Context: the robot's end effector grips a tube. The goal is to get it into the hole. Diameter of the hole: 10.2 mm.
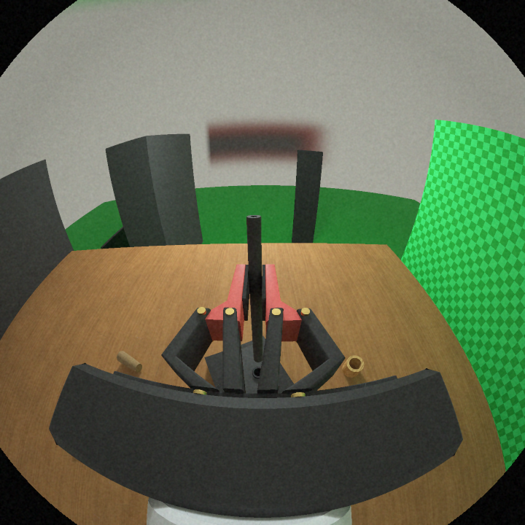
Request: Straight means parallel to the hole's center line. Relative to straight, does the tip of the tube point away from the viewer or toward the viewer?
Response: toward
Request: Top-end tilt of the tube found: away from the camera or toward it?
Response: The top end is tilted 10° away from the camera.
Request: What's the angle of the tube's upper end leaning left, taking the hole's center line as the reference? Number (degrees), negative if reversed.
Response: 0
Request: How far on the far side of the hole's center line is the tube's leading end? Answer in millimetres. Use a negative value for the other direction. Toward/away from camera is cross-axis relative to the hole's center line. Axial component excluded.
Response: -1.3
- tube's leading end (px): (258, 358)
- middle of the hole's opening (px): (258, 372)
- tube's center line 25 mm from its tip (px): (257, 342)
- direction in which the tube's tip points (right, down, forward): [0.01, 0.90, 0.44]
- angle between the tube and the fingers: 100°
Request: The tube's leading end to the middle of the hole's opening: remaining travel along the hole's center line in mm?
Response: Hard to tell at this size: probably 28 to 52 mm. A closer look would settle it.
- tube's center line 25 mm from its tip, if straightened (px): (257, 345)
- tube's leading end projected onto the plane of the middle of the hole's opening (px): (258, 373)
